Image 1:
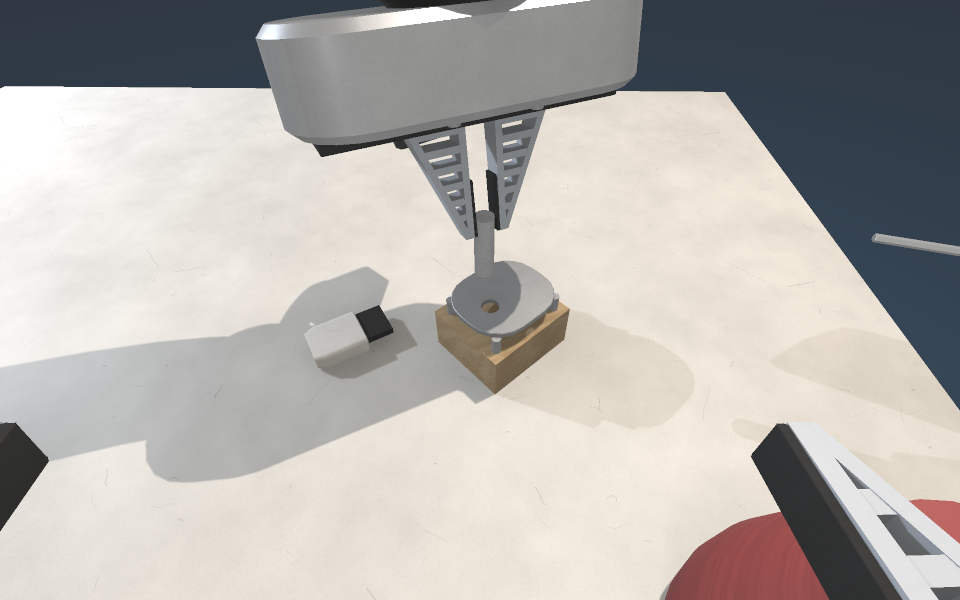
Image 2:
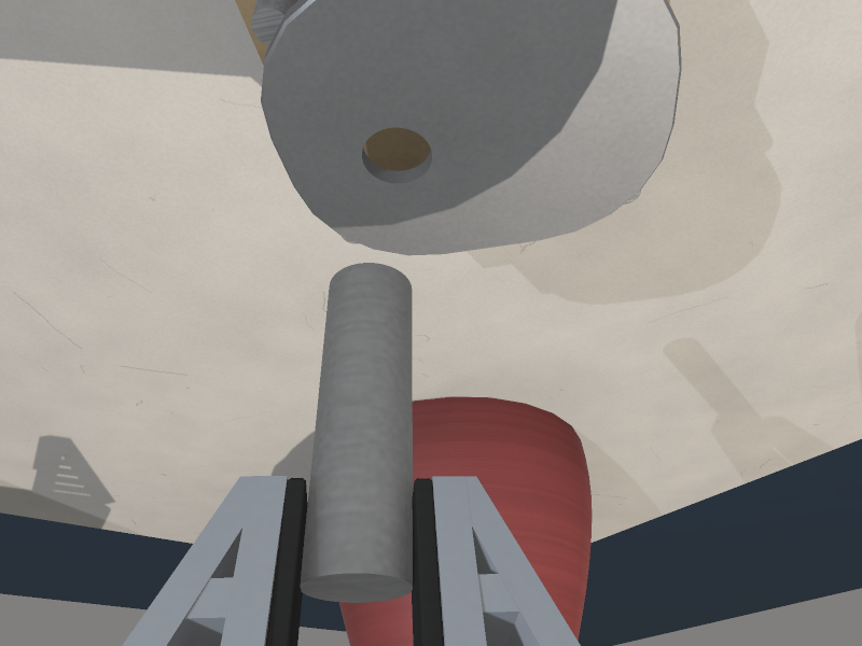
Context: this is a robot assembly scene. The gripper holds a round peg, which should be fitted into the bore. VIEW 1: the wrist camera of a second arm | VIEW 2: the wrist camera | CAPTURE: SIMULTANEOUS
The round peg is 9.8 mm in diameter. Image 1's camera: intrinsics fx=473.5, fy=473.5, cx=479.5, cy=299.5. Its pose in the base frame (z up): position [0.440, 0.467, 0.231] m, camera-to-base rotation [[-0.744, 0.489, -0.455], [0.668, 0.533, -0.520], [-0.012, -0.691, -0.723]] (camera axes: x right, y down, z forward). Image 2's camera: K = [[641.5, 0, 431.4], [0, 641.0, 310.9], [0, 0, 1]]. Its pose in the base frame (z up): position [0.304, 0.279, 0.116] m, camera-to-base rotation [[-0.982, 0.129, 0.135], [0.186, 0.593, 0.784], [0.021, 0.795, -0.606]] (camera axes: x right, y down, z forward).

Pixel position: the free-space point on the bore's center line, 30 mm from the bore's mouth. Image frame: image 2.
(394, 322)
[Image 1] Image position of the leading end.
(484, 270)
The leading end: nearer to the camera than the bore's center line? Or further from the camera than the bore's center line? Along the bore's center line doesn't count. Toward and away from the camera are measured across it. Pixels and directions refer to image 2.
Nearer
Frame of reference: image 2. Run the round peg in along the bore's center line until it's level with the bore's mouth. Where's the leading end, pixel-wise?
(377, 148)
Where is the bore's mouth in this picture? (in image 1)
(490, 306)
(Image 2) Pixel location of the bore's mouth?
(397, 156)
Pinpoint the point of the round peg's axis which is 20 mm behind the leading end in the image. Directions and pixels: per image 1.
(484, 239)
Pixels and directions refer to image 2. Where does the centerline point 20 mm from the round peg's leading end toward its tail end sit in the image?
(363, 444)
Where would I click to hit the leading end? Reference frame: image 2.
(370, 290)
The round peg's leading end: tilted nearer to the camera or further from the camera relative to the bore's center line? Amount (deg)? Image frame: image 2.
0.0°
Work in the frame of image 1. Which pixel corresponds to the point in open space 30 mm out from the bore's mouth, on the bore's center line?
(490, 265)
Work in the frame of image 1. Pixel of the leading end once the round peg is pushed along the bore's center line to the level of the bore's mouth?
(484, 306)
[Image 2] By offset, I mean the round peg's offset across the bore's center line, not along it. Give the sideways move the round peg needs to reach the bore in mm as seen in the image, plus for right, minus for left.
+3 mm
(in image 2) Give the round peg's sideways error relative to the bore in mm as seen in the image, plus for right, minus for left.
-3 mm
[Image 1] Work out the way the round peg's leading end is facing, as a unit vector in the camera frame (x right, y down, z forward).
[0.01, 0.69, 0.72]
